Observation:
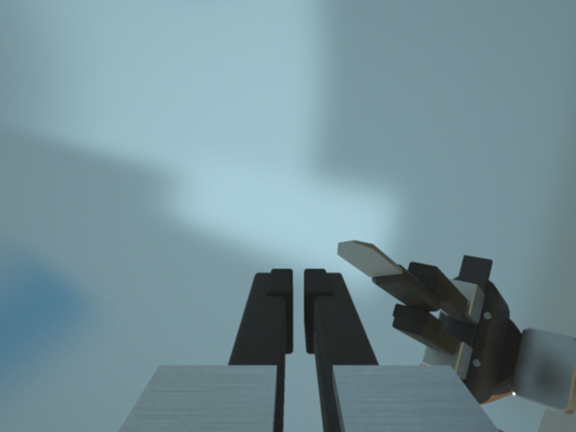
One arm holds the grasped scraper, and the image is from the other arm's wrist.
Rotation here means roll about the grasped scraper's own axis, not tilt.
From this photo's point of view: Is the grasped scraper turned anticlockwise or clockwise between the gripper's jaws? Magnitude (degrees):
Anticlockwise, 18.4°

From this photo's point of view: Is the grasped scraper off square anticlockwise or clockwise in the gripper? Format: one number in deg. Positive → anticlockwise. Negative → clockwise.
18.4

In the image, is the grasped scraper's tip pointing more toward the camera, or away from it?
Toward

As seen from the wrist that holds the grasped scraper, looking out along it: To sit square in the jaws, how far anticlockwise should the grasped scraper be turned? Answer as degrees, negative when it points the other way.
18.4

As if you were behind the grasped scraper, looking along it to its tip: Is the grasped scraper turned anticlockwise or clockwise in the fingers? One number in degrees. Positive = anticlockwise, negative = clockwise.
-18.4
